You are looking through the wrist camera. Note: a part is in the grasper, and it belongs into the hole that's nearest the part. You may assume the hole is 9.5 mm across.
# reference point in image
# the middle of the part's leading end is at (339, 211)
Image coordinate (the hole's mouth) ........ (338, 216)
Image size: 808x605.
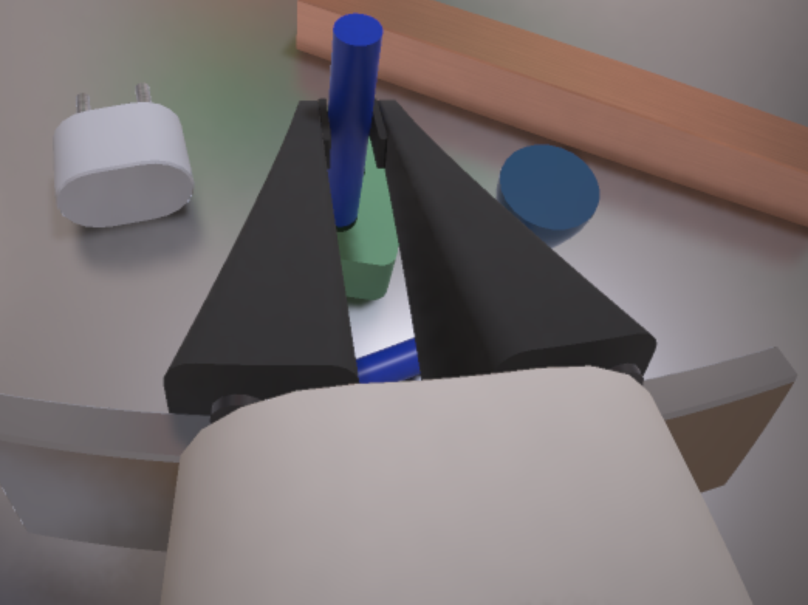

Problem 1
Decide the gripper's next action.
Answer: It's lined up and straight, so push it straight in.
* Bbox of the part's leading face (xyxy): [320, 196, 358, 226]
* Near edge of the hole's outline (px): (336, 232)
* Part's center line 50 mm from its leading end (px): (354, 63)
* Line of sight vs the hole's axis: 34°
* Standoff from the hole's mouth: 2 mm
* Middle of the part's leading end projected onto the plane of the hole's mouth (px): (338, 216)
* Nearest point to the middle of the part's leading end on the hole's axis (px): (339, 211)
